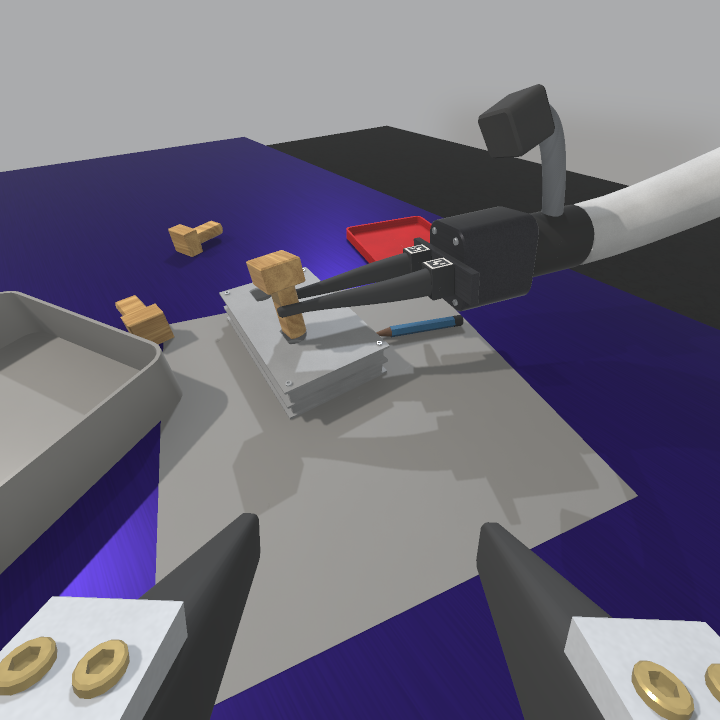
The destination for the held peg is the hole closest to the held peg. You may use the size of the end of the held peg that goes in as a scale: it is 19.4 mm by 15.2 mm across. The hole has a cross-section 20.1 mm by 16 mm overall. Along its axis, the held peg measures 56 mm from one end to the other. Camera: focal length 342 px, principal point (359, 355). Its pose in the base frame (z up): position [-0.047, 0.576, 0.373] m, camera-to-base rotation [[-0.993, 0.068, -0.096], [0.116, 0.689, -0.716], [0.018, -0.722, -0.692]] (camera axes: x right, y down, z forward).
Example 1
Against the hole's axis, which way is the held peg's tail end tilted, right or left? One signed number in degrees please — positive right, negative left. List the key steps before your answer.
Bottom at (293, 332)
50 mm back along its center line: (274, 268)
If it were straight, that would be at (284, 273)
The difference has a component of 9.3 px left
At about 1.57 px/mm, that's 9.3 / 1.57 = 5.9 mm
Its tail end leans asin(5.9 / 50) = 7° that way, so its bottom points right
Answer: -7
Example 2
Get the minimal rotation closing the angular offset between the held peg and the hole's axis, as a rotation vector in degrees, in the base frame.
[-11, -8, 0]
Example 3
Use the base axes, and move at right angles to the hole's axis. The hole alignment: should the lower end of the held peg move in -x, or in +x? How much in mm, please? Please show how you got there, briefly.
Move right ≈ -1.0 mm, along [-0.99, -0.12, 0.00]
Move away from the camera ≈ 2.4 mm, along [0.12, -0.99, 0.00]
x: -1.0 × -0.99 + 2.4 × 0.12 = 1.3 mm
Answer: 1.3 mm +x
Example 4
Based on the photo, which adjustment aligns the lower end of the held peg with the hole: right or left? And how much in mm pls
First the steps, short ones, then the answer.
Bottom at (293, 332), hole at (292, 334)
Gap along the axis ≈ 3.4 mm
Pushed straight in, it lands at (294, 336)
Its miss has a component of 1.4 px right
Scale that way ≈ 1.35 px/mm
Offset = 1.4 / 1.35 = 1.0 mm
Answer: 1.0 mm left
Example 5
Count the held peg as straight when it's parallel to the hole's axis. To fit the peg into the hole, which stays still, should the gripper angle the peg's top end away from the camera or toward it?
Angle the top end 12 degrees toward the camera.
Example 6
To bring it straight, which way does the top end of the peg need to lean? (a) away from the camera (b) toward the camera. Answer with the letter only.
b
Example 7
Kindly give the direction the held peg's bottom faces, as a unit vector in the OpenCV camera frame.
[0.14, 0.82, 0.55]
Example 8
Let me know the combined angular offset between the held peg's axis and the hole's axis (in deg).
14
